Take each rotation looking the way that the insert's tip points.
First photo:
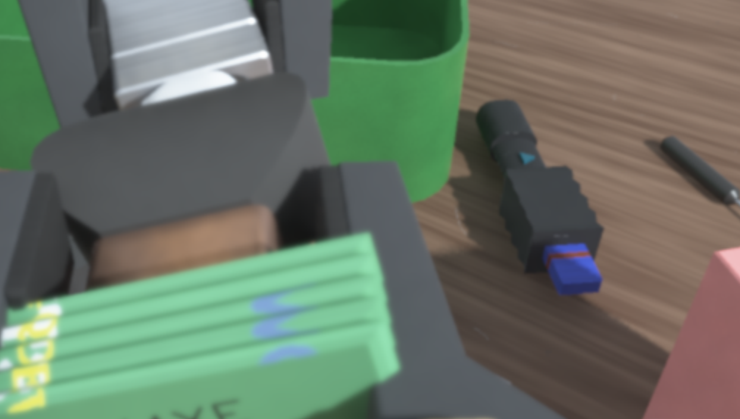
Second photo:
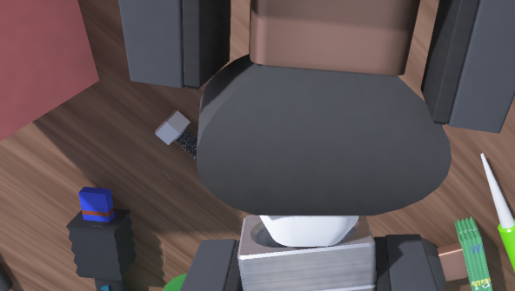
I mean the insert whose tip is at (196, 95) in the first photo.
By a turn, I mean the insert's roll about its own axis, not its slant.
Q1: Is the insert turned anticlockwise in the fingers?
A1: Yes
